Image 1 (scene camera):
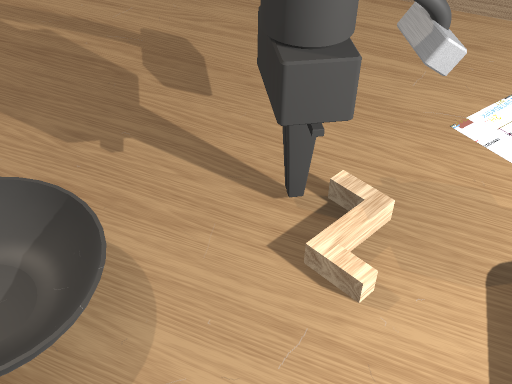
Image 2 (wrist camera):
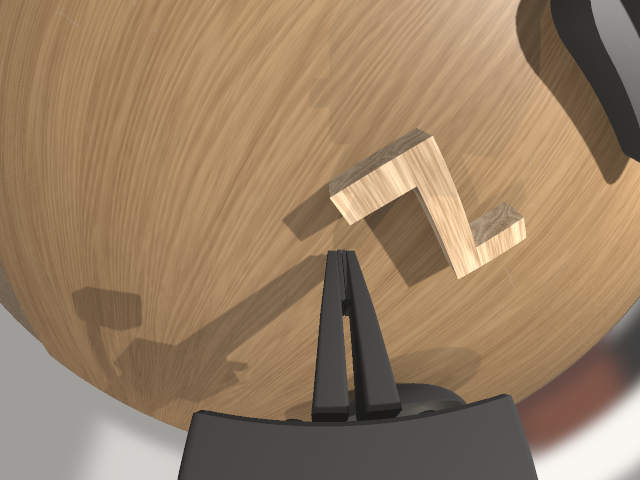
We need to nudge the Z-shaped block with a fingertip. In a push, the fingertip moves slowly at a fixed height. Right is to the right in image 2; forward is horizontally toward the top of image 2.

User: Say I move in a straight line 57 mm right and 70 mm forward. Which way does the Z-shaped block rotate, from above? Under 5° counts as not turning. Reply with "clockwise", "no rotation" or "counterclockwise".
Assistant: clockwise

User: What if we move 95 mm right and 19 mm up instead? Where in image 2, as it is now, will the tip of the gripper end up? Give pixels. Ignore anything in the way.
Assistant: [498, 275]
